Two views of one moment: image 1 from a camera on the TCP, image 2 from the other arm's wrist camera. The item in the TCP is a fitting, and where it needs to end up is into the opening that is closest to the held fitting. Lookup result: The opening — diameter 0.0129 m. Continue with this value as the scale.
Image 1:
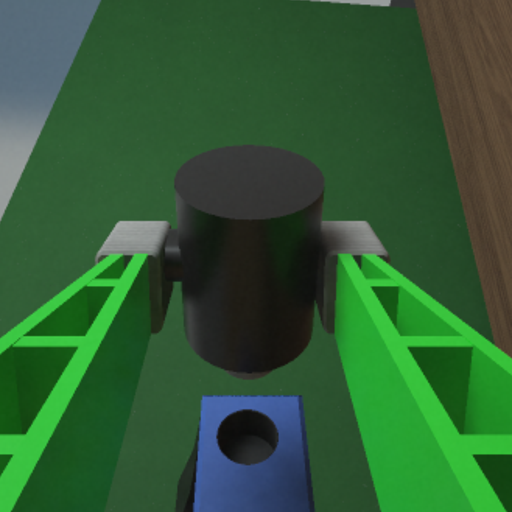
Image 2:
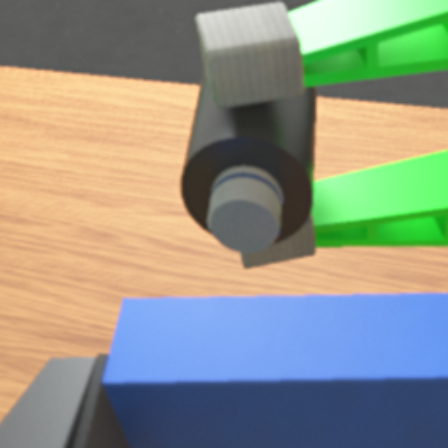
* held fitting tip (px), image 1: [248, 355]
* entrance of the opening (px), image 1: [247, 435]
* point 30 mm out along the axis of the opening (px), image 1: [248, 332]
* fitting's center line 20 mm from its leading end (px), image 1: [248, 272]
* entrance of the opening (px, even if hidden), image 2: [218, 341]
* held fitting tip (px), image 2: [243, 227]
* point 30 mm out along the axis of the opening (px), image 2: [235, 212]
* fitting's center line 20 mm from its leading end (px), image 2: [252, 156]
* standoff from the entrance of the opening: 26.0 mm
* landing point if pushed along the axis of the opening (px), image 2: [229, 341]
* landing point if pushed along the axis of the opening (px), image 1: [247, 443]
